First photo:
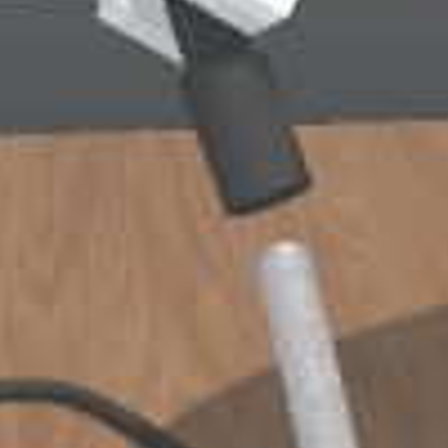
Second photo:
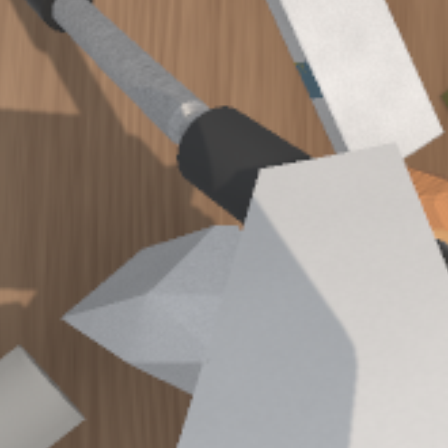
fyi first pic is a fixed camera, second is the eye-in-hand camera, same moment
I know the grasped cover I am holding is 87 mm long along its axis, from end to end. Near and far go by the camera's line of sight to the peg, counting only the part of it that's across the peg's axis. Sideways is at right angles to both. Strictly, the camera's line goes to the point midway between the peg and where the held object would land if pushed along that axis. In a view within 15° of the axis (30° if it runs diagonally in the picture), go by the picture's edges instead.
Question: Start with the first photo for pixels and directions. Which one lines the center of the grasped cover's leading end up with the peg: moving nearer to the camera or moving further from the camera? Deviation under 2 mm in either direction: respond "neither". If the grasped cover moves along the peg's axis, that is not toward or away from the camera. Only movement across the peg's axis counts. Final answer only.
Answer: neither
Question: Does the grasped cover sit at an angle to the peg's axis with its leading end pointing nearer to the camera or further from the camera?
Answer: Further
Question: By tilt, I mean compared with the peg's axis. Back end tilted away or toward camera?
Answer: toward
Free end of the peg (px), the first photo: [280, 246]
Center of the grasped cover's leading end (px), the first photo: [269, 201]
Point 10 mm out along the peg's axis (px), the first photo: [264, 181]
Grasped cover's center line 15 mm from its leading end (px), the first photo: [235, 106]
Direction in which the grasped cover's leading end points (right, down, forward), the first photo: [0.34, 0.94, 0.01]
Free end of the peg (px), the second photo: [193, 127]
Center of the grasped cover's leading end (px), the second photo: [213, 145]
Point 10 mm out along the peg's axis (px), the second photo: [223, 153]
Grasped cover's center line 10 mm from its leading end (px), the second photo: [251, 172]
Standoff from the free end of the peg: 6.9 mm
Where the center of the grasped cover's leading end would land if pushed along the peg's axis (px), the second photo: [193, 127]
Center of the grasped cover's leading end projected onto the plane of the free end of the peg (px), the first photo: [280, 246]
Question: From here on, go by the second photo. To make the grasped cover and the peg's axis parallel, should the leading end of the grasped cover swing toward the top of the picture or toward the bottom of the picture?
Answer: Up
